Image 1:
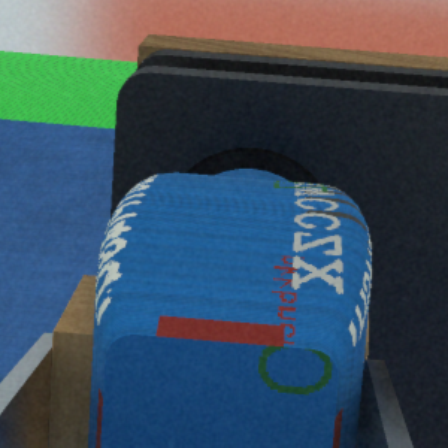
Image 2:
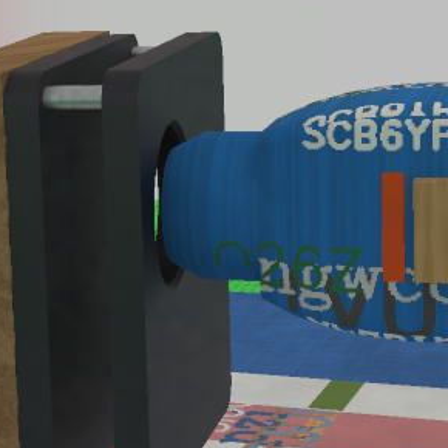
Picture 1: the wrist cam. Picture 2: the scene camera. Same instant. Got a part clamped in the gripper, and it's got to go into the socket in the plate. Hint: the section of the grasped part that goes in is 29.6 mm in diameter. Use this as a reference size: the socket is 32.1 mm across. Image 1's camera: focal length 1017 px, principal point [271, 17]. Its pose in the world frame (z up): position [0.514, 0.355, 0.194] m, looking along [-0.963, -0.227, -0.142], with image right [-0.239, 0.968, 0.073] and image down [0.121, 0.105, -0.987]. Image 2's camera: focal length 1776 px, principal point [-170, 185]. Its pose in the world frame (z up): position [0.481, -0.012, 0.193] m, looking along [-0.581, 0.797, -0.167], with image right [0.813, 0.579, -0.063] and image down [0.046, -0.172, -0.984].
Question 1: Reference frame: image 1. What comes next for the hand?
It's lined up and straight, so push it straight in.
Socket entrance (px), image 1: [248, 232]
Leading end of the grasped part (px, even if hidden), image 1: [248, 233]
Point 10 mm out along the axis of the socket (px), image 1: [246, 251]
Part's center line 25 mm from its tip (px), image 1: [241, 284]
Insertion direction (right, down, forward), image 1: [0.03, -0.14, 0.99]
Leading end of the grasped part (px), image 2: [174, 205]
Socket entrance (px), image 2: [173, 205]
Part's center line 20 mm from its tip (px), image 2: [275, 206]
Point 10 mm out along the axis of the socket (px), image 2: [223, 205]
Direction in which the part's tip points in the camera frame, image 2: [-0.92, -0.01, 0.40]
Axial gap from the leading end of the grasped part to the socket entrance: 0.2 mm
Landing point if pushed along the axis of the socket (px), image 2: [173, 205]
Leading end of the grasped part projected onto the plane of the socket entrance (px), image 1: [248, 232]
